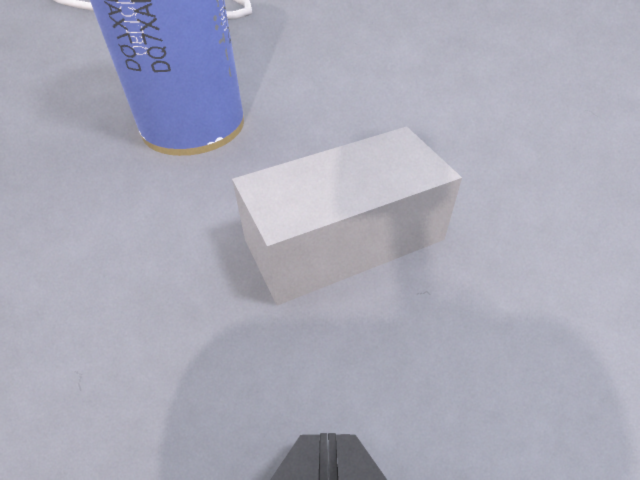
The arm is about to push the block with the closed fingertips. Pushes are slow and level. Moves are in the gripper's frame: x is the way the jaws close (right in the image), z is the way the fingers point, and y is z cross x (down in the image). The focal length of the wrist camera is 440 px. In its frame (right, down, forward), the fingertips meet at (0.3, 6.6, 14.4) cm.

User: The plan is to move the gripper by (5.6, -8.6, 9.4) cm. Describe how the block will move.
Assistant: It slides, and turns counterclockwise by about 25° (seen from above).

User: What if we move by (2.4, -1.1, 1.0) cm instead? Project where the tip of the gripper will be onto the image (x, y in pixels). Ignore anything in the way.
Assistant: (395, 396)
